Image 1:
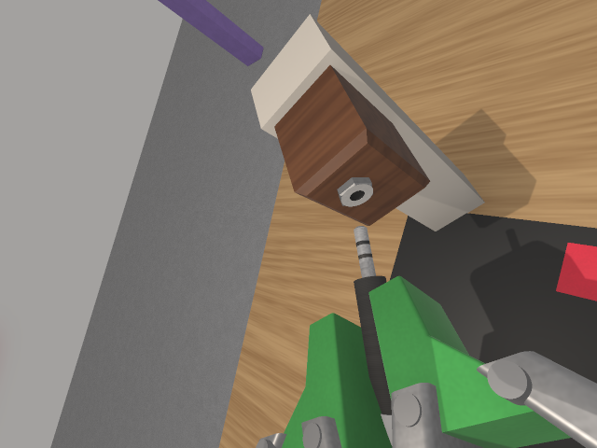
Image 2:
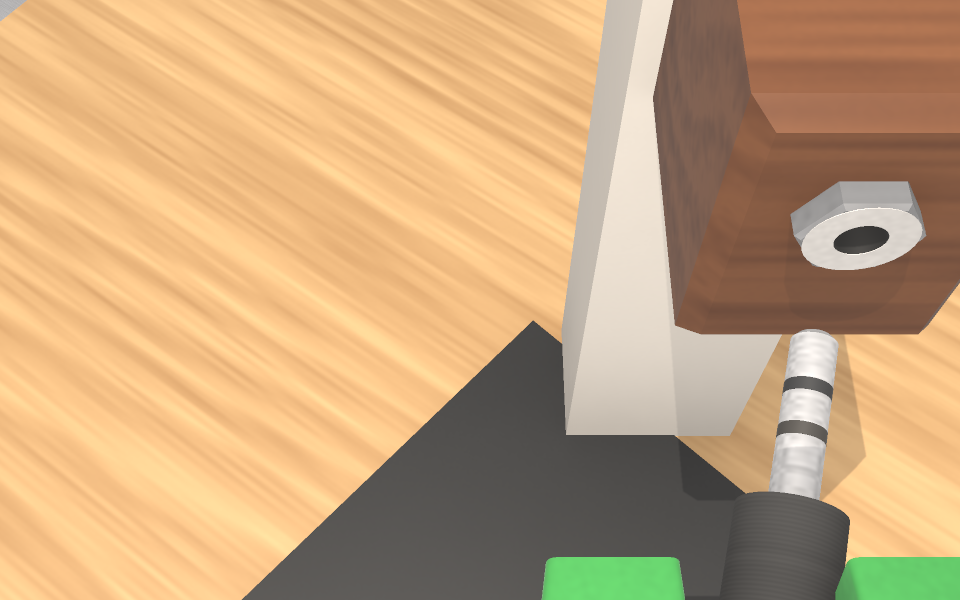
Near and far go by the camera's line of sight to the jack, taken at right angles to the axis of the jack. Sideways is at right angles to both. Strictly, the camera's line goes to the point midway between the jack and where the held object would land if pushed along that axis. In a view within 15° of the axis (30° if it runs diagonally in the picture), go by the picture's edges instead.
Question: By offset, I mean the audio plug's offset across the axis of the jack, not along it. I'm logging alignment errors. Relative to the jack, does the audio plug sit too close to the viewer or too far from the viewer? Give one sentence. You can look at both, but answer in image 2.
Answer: It sits too far from the viewer.

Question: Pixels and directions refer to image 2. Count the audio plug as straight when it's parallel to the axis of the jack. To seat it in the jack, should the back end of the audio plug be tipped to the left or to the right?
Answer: right

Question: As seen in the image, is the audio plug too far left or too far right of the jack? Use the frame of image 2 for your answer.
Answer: Too far left

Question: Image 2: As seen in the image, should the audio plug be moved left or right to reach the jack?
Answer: Right

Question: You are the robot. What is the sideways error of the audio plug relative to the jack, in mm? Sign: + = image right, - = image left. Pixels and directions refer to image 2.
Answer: -4.5 mm
